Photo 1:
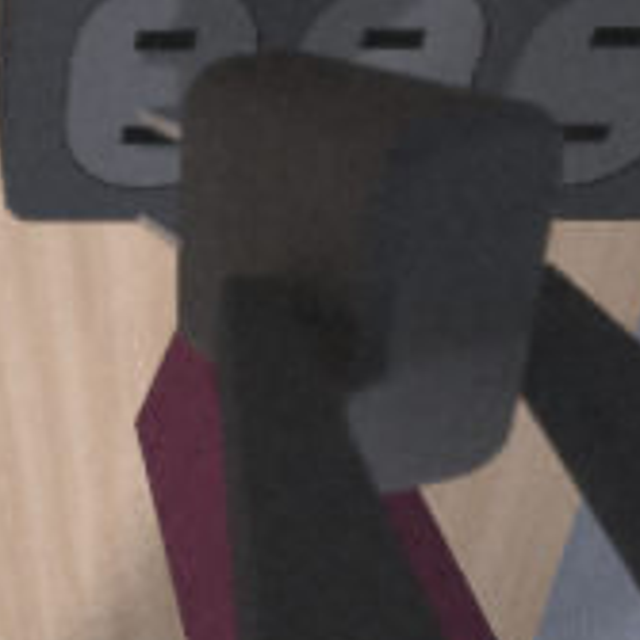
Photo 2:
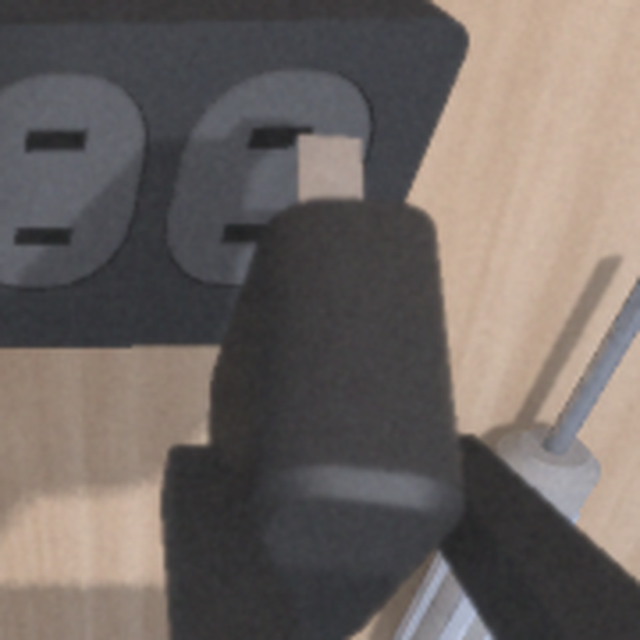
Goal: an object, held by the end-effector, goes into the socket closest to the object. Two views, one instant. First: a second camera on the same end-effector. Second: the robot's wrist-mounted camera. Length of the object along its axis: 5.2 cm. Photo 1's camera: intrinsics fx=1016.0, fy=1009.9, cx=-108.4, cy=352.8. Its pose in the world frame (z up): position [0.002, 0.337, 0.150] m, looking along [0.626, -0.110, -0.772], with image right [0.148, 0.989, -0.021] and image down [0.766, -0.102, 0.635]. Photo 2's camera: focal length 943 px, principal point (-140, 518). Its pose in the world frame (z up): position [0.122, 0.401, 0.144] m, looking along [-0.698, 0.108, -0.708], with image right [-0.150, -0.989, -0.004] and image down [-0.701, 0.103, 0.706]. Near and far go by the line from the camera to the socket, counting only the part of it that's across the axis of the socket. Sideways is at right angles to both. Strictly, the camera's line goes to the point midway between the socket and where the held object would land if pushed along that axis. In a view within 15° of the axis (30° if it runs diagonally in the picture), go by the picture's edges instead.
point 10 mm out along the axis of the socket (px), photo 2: (290, 226)
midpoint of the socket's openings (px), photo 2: (265, 187)
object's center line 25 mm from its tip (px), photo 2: (310, 353)
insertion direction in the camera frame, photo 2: [0.00, -0.71, 0.71]
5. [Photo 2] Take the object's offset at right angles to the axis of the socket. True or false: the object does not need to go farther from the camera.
False
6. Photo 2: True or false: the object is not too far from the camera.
True
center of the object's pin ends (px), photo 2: (309, 187)
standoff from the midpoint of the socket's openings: 10 mm
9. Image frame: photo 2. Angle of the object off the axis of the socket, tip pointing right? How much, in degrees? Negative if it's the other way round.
+20
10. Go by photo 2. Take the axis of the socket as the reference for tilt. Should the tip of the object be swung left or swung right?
It should be swung left.
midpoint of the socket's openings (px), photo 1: (158, 89)
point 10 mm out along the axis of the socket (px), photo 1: (173, 125)
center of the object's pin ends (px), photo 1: (162, 164)
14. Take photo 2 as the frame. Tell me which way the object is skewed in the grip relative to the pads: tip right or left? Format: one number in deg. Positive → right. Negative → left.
+13
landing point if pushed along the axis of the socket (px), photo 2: (281, 149)
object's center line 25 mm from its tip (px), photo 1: (273, 221)
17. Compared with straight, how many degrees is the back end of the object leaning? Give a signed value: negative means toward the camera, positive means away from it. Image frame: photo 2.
+2°
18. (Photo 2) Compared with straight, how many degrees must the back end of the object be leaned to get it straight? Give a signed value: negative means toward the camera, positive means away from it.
-2°
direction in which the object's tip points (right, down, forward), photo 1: [-0.20, -0.40, 0.90]
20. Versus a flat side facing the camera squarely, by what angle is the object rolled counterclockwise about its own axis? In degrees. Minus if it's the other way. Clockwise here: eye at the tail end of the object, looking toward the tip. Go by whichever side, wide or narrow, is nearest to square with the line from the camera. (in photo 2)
-17
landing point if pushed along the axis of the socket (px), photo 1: (148, 125)
